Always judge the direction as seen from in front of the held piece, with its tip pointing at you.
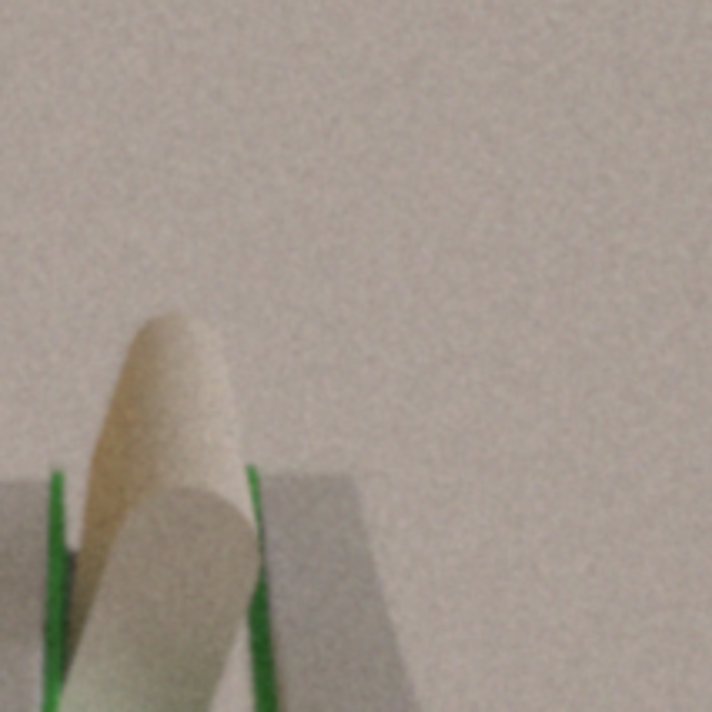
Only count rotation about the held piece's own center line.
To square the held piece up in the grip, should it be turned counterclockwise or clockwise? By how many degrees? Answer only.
Clockwise, 20°
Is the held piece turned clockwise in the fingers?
No
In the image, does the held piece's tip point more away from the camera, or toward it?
Away
